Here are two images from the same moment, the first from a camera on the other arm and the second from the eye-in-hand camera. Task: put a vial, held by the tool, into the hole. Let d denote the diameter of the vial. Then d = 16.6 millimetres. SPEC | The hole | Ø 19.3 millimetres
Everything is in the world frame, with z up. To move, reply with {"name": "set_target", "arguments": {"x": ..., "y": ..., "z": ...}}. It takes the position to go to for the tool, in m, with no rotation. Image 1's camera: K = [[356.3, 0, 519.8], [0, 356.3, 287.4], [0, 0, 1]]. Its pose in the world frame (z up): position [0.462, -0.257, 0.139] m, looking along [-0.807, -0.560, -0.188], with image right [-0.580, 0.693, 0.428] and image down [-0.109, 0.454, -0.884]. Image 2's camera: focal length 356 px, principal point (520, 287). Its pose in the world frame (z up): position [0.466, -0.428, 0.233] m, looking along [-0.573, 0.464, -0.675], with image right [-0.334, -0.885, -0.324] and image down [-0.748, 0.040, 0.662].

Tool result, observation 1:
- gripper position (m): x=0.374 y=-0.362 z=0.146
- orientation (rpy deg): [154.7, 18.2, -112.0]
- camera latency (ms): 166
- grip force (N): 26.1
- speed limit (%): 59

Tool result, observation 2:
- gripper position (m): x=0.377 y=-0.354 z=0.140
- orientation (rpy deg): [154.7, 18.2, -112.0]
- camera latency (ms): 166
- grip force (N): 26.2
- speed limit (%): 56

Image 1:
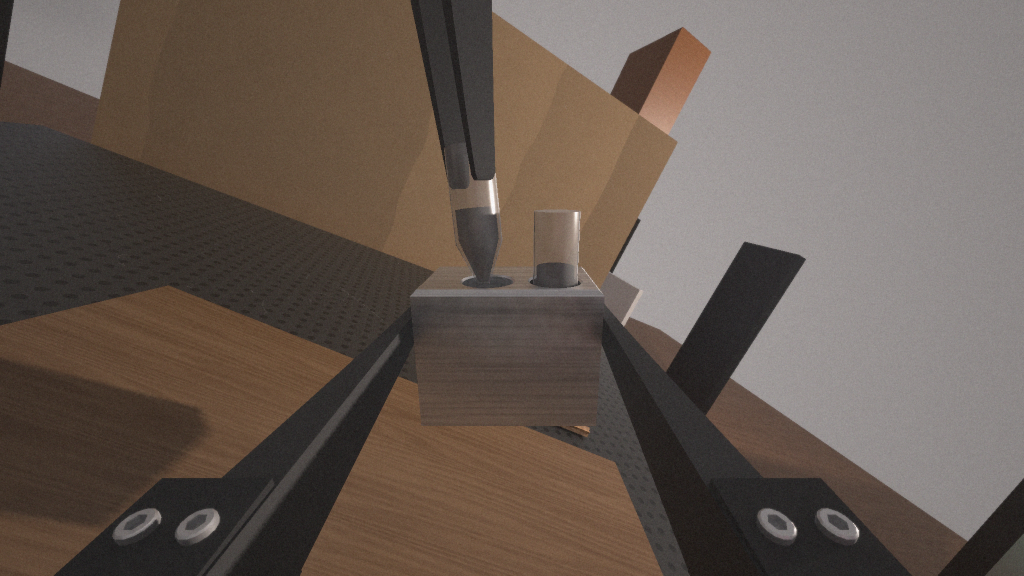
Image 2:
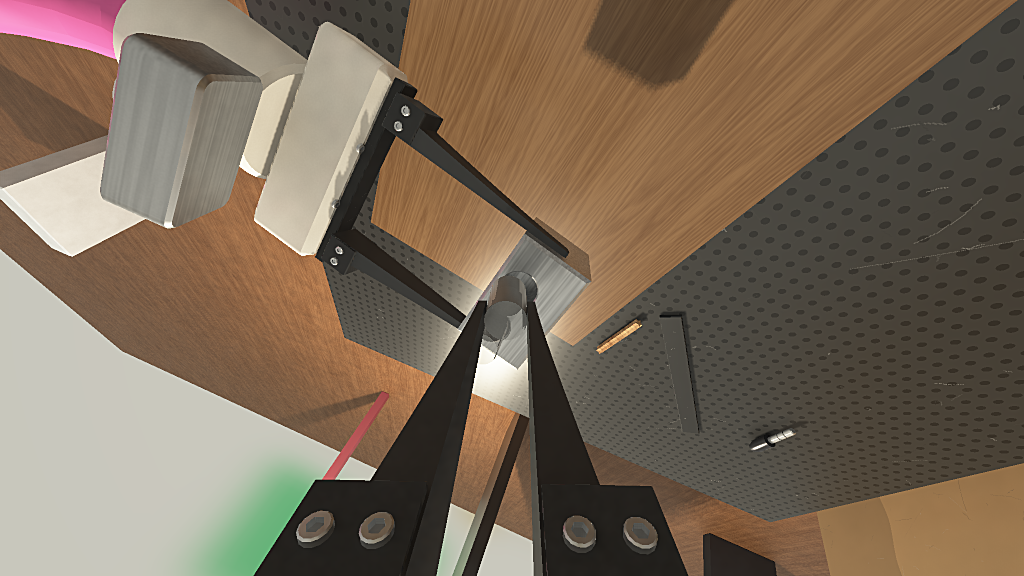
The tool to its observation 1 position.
{"name": "set_target", "arguments": {"x": 0.374, "y": -0.362, "z": 0.146}}

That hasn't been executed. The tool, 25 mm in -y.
{"name": "set_target", "arguments": {"x": 0.377, "y": -0.379, "z": 0.140}}
